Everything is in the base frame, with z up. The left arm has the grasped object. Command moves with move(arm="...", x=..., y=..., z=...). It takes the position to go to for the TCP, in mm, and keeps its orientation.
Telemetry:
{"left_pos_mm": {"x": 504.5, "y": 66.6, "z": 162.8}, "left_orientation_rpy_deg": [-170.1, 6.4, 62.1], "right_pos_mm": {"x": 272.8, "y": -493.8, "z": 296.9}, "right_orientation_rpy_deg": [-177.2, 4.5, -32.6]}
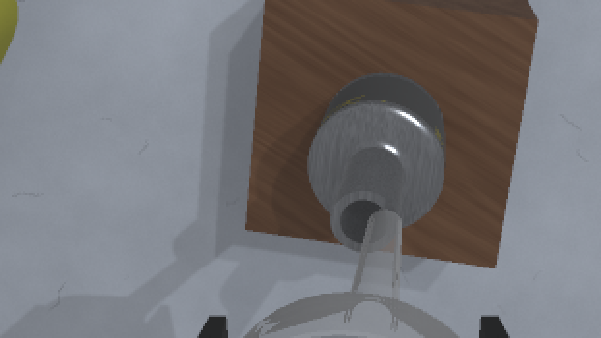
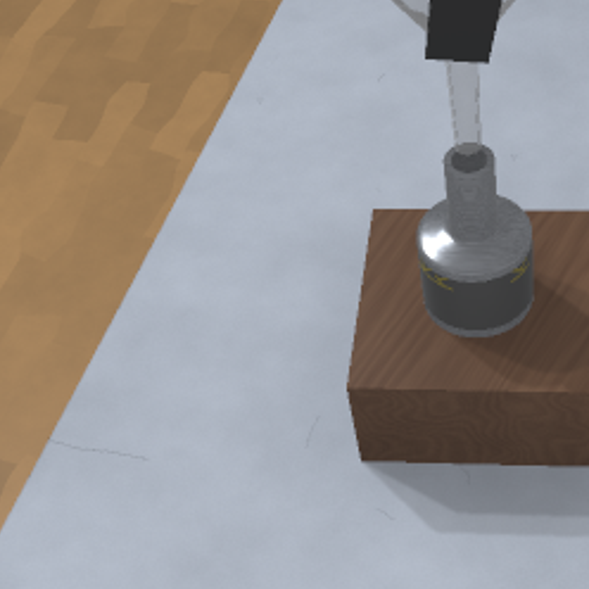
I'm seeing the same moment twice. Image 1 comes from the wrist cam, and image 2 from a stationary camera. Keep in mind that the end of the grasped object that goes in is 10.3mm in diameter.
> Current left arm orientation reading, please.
[-170.1, 6.4, 62.1]

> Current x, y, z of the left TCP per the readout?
{"x": 504.5, "y": 66.6, "z": 162.8}

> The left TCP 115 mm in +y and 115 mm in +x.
move(arm="left", x=619.5, y=181.6, z=162.8)

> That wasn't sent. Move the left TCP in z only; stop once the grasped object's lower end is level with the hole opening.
move(arm="left", x=504.5, y=66.6, z=161.7)
